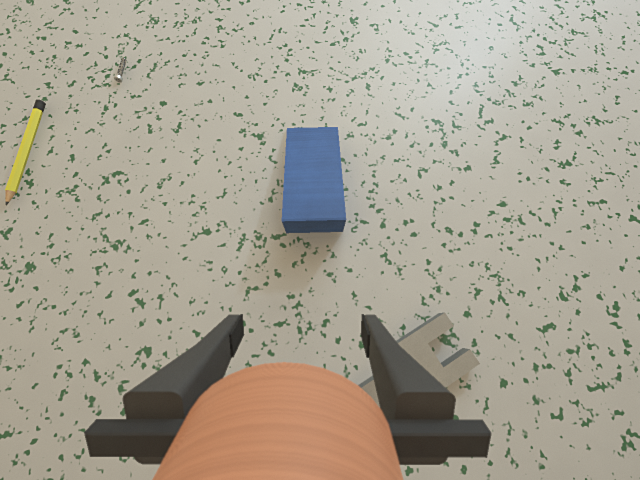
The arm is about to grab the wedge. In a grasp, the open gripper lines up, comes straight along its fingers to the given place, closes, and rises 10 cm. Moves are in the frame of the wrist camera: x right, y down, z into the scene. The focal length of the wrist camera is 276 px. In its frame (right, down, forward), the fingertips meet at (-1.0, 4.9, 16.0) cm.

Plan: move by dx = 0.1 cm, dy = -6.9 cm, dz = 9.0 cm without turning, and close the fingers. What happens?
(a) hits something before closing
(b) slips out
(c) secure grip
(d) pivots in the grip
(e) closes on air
c
